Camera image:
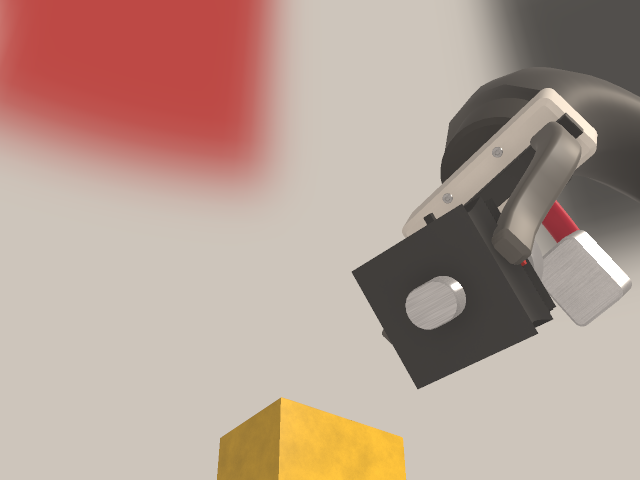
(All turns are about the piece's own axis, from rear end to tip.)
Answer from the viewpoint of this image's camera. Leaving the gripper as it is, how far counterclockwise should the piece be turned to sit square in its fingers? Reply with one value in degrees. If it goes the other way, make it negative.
10
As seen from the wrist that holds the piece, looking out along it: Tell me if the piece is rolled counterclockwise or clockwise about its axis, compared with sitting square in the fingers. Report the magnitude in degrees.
Counterclockwise, 10°
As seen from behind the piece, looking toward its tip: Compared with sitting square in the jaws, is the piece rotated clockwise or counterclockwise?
Counterclockwise
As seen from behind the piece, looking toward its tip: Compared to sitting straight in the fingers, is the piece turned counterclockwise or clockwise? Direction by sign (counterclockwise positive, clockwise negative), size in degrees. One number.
10
